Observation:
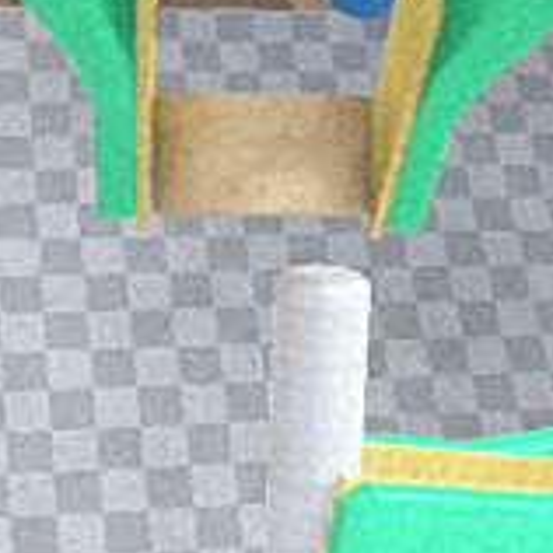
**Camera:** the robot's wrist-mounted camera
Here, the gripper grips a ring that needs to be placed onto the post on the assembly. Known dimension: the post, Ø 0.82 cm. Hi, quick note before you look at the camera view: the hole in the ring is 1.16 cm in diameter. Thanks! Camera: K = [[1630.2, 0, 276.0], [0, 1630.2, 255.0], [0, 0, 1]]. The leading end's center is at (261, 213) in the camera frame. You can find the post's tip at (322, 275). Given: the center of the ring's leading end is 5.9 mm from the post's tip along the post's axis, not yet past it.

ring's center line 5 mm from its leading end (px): (261, 154)
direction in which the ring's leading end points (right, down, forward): [0.00, 1.00, 0.05]
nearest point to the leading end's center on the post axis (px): (325, 209)
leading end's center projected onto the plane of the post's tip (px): (258, 281)
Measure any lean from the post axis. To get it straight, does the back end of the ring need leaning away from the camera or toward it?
Toward the camera
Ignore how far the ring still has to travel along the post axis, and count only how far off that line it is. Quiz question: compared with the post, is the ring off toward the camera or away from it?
Toward it
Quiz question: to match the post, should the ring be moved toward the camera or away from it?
Away from it
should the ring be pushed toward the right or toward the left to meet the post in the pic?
toward the right
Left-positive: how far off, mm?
5.4 mm
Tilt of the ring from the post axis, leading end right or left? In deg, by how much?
right, 2°
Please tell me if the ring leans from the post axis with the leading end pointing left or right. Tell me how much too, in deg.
right, 2°
